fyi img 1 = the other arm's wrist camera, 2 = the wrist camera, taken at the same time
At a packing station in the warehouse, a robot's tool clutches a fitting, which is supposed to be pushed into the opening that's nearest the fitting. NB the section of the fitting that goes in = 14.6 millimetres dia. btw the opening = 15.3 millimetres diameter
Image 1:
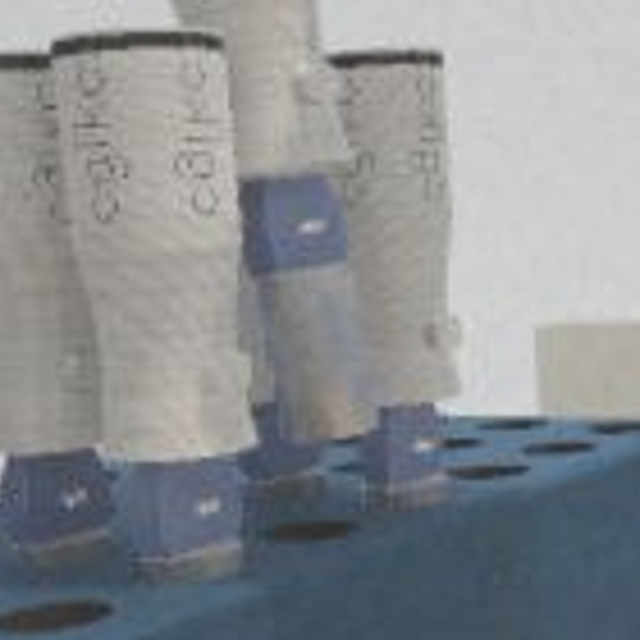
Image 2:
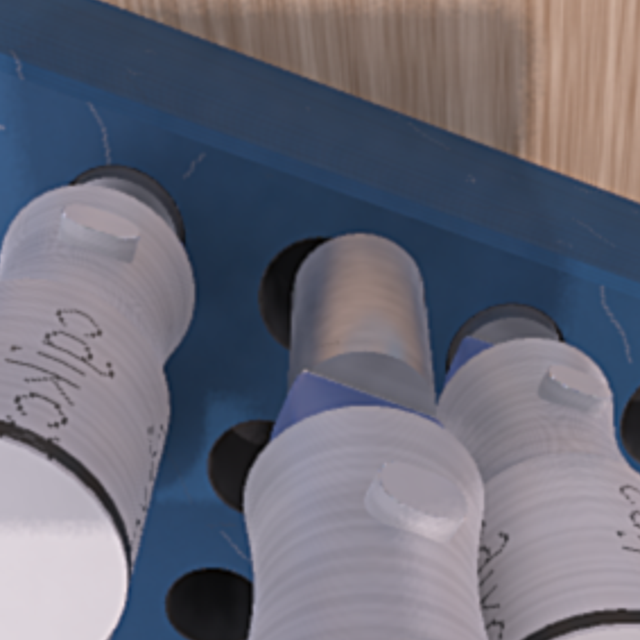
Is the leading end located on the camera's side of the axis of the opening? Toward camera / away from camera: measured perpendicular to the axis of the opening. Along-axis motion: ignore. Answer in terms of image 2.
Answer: yes

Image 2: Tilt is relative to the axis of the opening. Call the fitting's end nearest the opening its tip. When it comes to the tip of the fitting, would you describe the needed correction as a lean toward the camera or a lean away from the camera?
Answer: Away

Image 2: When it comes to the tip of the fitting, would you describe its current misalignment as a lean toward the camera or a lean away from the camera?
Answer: Toward
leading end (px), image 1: [332, 435]
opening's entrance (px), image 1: [308, 530]
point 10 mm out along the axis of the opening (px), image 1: [303, 465]
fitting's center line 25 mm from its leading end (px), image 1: [298, 264]
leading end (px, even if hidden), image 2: [358, 294]
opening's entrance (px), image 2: [320, 300]
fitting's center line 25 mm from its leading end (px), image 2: [361, 424]
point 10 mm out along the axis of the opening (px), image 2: [319, 332]
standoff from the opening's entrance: 15 mm
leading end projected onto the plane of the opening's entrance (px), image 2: [356, 246]
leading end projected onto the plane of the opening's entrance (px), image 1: [341, 536]

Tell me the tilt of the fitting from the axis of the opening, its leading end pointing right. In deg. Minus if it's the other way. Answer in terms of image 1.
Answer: +6.5

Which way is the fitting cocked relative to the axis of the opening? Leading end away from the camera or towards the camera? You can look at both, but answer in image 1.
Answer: towards

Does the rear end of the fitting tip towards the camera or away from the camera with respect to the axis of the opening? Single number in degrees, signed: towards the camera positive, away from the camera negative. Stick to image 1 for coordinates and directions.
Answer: -2.5
